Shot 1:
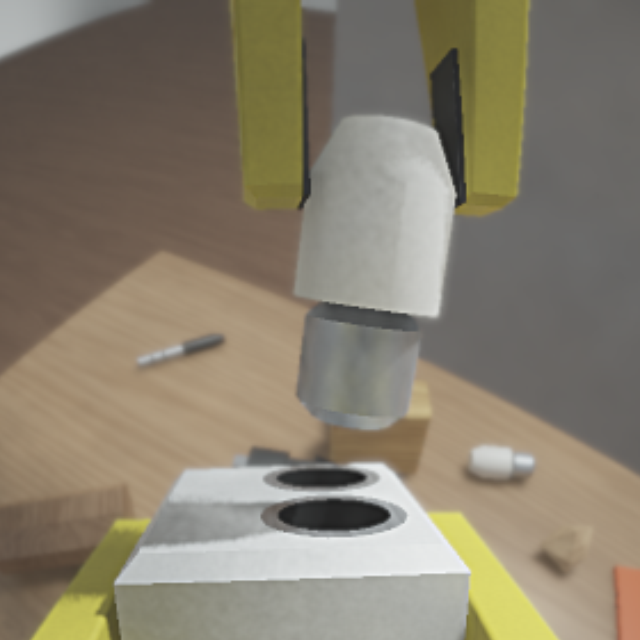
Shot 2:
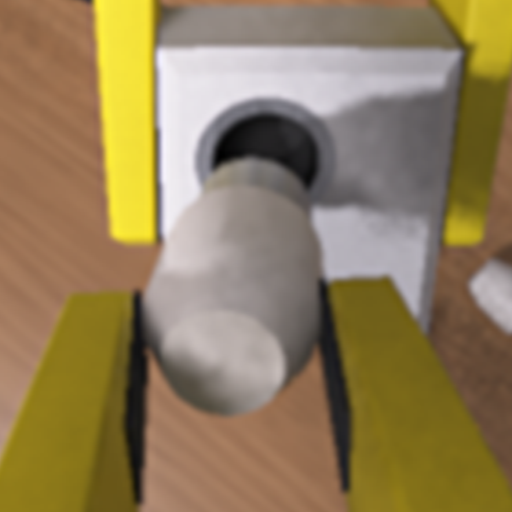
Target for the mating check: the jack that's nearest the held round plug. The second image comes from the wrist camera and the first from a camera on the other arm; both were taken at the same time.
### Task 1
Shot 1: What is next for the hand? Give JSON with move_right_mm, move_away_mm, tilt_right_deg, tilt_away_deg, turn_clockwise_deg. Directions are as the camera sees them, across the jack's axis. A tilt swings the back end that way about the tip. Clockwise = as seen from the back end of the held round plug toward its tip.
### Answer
{"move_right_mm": -2.0, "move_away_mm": -0.2, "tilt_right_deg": -8, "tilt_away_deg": 5, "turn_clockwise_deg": 0}
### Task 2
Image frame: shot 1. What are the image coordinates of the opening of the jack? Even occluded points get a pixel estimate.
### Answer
(334, 514)
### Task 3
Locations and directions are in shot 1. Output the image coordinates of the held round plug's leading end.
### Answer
(349, 418)
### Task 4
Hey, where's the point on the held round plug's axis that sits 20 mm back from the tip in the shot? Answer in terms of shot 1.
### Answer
(372, 253)
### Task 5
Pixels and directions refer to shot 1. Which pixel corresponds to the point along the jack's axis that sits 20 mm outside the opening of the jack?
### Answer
(332, 352)
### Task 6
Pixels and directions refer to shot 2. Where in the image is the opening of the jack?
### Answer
(265, 162)
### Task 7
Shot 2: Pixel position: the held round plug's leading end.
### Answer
(254, 208)
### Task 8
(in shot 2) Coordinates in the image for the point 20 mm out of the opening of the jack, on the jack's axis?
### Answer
(276, 242)
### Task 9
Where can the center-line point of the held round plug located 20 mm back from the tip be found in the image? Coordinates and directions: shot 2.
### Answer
(238, 285)
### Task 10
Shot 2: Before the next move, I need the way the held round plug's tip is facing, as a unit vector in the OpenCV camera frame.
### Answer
[0.09, -0.49, 0.87]
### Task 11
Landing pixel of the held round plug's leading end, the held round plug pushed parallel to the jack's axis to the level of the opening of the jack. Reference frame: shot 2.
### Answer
(249, 162)
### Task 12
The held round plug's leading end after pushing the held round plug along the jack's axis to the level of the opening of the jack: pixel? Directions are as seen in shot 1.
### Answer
(349, 513)
